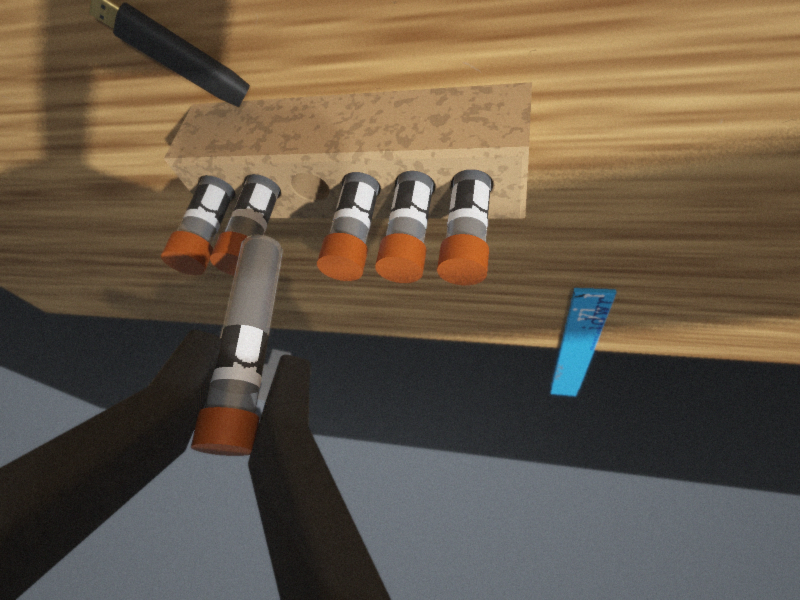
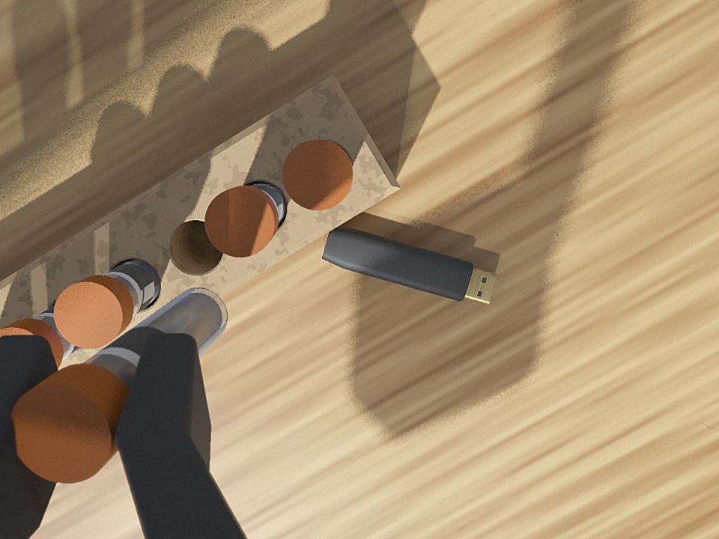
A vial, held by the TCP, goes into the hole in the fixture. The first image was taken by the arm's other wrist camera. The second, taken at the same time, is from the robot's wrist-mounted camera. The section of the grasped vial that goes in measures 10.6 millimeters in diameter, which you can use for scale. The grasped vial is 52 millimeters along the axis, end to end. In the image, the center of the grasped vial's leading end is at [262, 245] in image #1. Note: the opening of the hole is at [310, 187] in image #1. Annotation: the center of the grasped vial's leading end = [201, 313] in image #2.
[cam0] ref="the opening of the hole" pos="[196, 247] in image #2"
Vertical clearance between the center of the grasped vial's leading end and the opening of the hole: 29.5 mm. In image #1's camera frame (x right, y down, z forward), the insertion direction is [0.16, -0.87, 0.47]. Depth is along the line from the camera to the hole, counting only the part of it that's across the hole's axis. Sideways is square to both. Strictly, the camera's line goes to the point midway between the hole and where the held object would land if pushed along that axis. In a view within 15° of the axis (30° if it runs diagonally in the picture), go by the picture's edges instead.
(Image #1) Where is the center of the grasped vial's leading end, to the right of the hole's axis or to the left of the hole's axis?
Left

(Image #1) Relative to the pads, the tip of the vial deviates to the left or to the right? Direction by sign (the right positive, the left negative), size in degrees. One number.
-7.2

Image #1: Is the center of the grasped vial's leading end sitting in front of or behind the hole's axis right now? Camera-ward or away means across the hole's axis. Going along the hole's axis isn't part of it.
In front

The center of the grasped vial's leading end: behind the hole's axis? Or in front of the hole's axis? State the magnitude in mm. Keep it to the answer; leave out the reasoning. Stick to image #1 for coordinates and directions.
7.8 mm in front

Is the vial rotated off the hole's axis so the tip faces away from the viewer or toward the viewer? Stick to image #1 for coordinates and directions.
Away

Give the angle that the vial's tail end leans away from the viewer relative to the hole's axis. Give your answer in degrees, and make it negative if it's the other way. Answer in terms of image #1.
-3.3

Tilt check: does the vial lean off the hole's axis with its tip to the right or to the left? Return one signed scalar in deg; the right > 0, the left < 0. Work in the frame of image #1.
-7.0

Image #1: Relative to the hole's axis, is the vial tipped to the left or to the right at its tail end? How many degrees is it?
7.0° right
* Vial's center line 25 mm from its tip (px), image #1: [245, 332]
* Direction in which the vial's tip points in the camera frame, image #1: [0.02, -0.88, 0.48]
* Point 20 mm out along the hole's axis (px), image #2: [174, 261]
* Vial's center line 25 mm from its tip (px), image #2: [149, 358]
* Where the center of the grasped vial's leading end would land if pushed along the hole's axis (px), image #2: [228, 283]
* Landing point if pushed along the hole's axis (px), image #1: [292, 162]
